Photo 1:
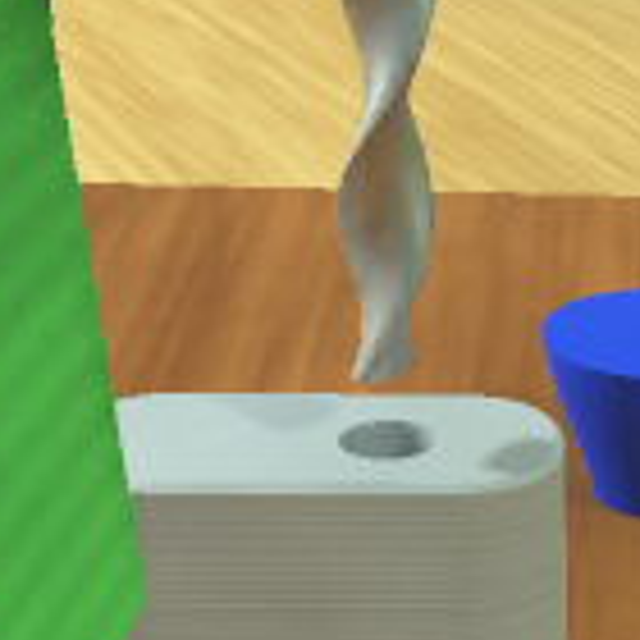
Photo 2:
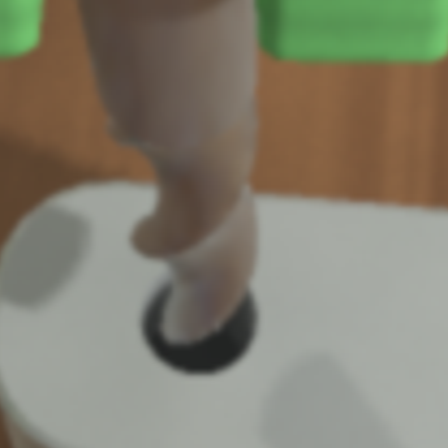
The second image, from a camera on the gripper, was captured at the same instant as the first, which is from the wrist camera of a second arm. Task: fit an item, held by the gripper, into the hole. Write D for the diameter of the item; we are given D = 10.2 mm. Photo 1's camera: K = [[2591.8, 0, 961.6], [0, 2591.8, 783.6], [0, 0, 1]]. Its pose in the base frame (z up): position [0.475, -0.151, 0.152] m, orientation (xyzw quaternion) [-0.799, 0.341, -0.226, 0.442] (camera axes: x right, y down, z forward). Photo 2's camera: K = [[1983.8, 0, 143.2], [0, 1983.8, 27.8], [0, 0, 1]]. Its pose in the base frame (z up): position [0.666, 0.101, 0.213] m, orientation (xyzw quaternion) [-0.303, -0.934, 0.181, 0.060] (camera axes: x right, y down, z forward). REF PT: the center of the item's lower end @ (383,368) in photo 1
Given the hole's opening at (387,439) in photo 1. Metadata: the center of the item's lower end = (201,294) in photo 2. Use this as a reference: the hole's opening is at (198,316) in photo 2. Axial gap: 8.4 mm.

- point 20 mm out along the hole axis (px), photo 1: (377,266)
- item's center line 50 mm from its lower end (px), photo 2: (177,86)
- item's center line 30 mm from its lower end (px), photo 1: (386,96)
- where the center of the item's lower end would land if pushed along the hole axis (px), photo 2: (198,317)
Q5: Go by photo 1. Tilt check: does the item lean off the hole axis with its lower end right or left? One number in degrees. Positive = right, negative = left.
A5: -4
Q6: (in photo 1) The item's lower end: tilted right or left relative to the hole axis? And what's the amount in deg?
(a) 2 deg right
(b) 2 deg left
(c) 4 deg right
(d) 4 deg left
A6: d
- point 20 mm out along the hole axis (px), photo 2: (205,258)
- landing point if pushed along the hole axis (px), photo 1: (387,439)
